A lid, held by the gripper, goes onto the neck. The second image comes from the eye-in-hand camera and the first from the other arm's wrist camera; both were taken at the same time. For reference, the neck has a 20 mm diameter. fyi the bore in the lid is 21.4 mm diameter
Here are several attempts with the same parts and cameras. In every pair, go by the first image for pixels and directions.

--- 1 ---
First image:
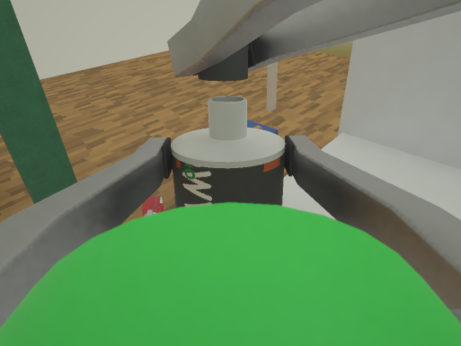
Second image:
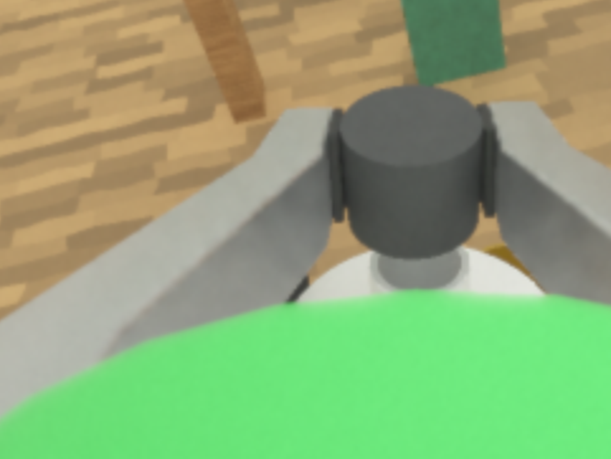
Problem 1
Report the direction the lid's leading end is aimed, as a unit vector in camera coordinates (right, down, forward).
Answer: [0.00, 0.94, 0.35]

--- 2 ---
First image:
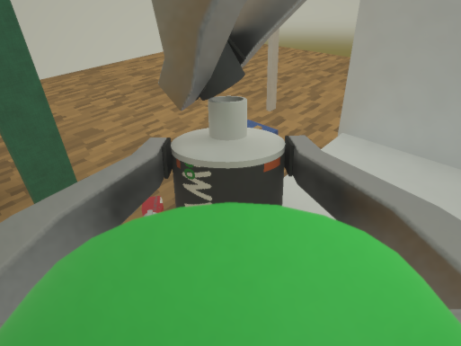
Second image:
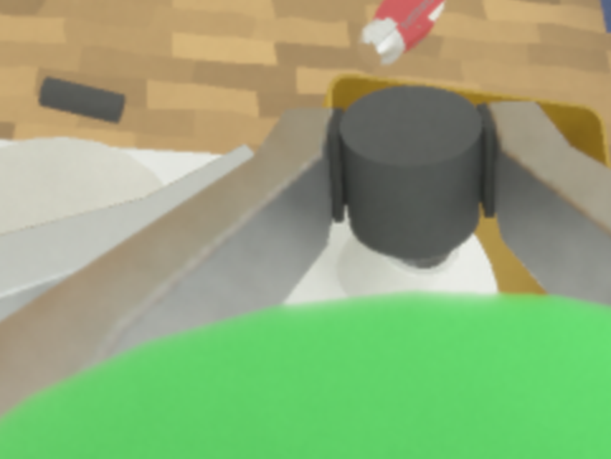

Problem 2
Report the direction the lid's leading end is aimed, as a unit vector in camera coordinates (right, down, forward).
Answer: [0.50, 0.80, 0.34]

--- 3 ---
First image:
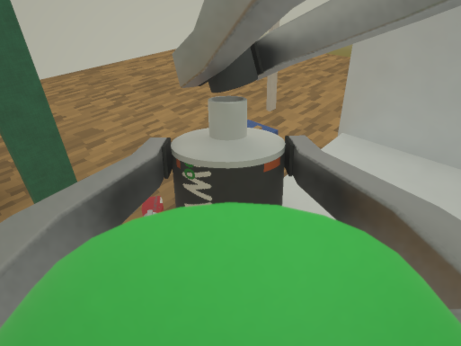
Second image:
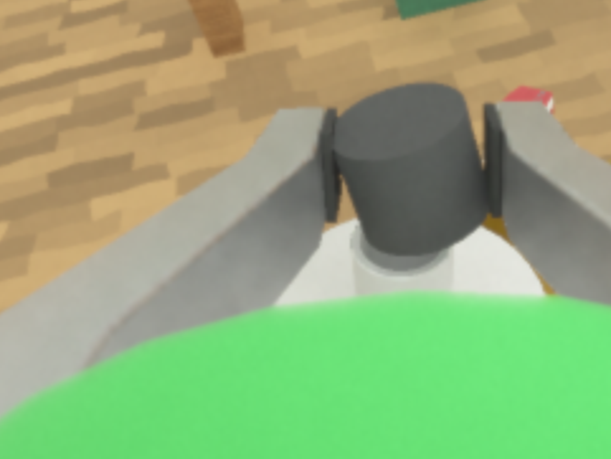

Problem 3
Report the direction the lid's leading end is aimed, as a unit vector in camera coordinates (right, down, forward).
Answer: [0.28, 0.89, 0.36]

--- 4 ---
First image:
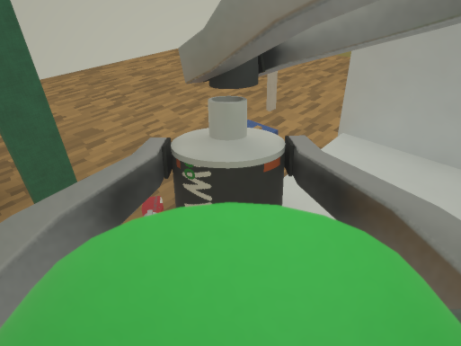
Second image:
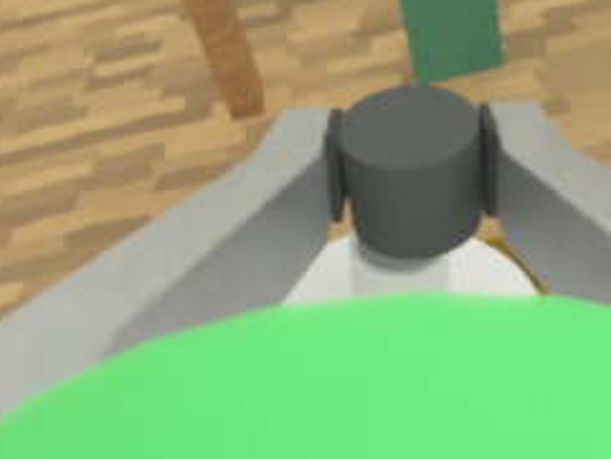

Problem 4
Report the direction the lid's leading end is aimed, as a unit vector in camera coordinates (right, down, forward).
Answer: [0.04, 0.92, 0.40]

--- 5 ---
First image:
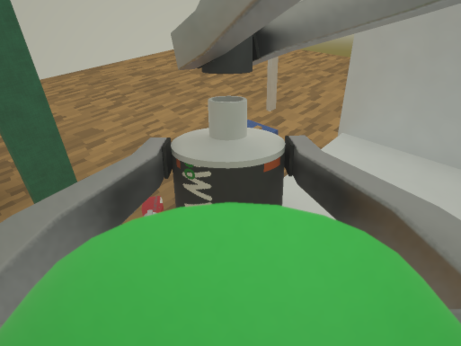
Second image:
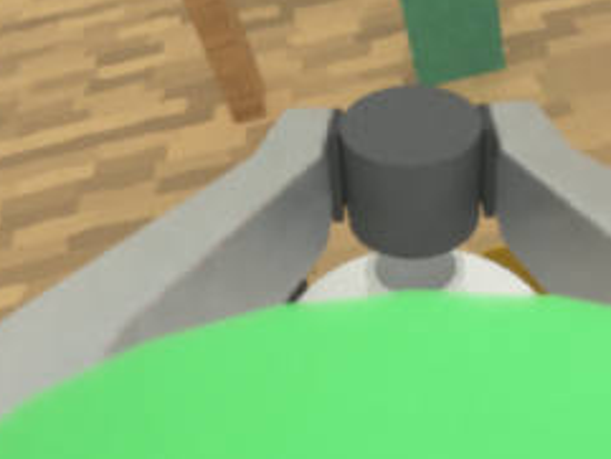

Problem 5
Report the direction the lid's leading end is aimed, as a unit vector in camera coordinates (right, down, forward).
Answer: [0.01, 0.94, 0.35]
